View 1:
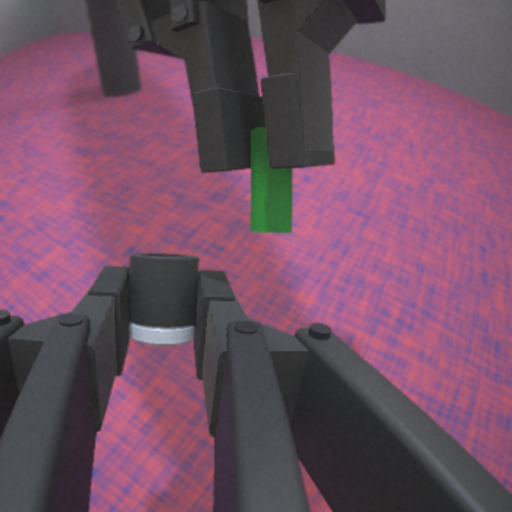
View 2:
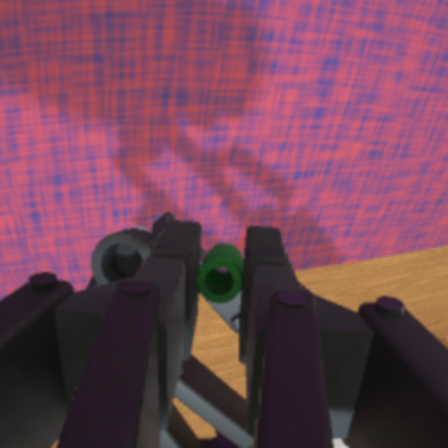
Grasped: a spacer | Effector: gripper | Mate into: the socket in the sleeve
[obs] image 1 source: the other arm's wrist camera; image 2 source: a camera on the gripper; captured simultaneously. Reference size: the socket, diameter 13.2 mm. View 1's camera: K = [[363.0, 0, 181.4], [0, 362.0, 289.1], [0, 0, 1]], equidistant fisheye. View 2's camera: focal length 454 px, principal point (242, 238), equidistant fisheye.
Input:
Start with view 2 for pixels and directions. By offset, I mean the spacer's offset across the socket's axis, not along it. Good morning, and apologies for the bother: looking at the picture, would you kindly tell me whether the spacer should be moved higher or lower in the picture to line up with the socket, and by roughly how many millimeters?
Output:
Lower, by 2.4 mm
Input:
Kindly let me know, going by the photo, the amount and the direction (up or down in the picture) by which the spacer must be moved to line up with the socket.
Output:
Down, 2.4 mm
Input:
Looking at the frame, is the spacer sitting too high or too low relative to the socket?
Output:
Too high
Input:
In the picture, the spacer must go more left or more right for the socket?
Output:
More left
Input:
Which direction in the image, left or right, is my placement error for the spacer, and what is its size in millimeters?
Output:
Right, 30.5 mm
